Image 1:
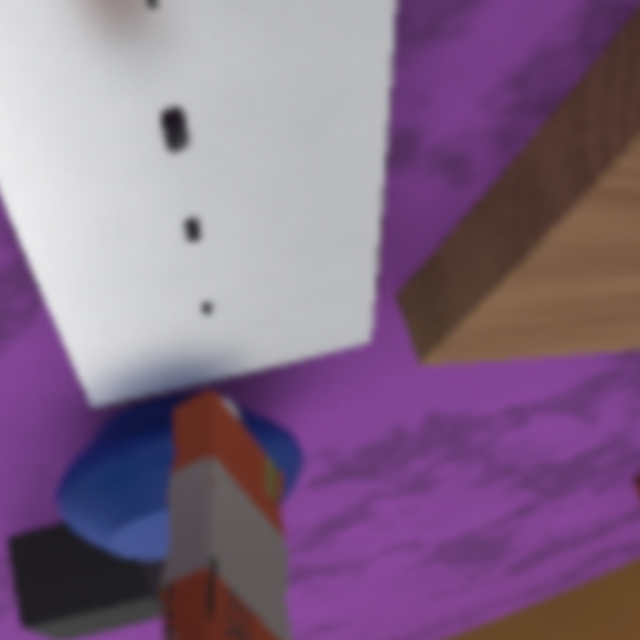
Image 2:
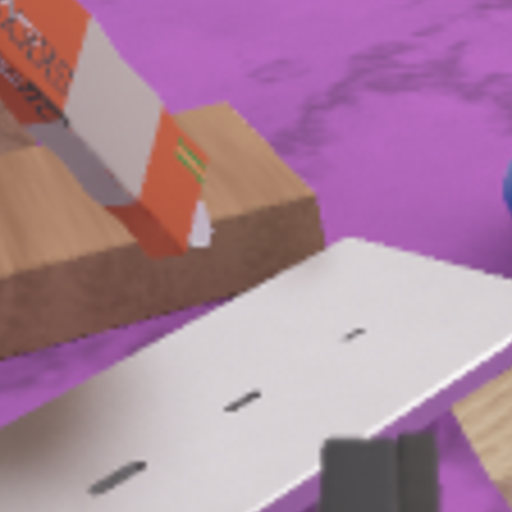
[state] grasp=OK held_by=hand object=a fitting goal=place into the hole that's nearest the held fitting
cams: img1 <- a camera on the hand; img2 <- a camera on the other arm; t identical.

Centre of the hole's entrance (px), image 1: [192, 230]
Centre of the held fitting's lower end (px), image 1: [229, 406]
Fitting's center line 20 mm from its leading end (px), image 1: [229, 508]
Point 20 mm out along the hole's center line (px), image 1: [225, 358]
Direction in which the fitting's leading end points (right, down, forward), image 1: [0.00, -0.30, 0.96]
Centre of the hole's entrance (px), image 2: [243, 401]
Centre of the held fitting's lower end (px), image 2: [207, 237]
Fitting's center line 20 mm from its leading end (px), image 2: [133, 155]
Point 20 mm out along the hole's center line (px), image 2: [215, 279]
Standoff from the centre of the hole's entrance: 27 mm
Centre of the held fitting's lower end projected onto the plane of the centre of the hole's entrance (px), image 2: [244, 405]
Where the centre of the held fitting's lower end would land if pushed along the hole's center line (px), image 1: [185, 229]
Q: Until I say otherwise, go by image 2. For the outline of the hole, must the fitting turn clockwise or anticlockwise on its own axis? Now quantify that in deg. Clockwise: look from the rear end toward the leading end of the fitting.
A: Can't tell exactly from this view: somewhere between 29 degrees clockwise and 2 degrees clockwise. I'd look again from closer, or from another side.
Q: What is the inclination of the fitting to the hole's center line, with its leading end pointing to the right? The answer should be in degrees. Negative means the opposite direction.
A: +20
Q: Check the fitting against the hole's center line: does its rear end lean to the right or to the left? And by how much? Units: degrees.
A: 20 degrees left
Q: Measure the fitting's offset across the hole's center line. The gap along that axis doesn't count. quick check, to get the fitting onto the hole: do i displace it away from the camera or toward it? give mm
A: away from the camera, 1 mm
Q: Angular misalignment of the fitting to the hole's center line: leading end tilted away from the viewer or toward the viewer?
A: Away
